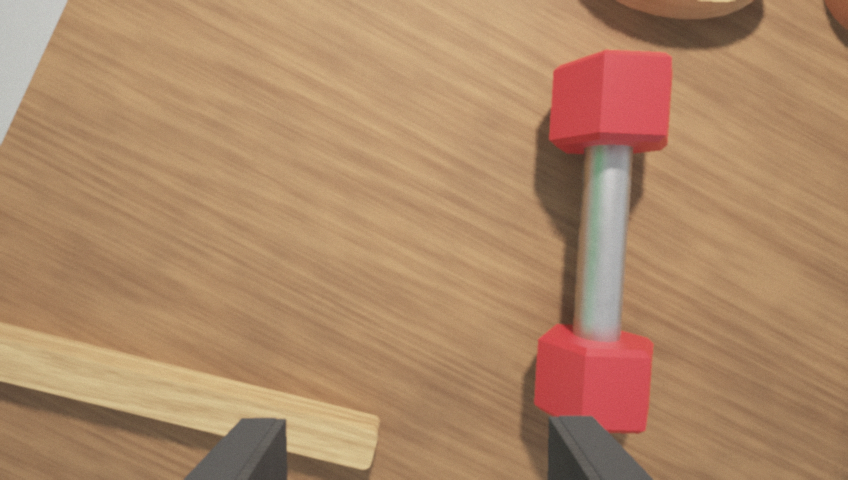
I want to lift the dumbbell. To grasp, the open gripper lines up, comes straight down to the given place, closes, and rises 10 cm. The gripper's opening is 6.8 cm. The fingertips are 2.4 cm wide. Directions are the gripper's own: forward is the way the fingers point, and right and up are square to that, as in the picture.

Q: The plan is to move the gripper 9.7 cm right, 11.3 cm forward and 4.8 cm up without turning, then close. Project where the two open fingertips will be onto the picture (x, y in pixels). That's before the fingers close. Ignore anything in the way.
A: (542, 246) and (675, 246)

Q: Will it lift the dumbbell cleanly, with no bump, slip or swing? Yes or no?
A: No
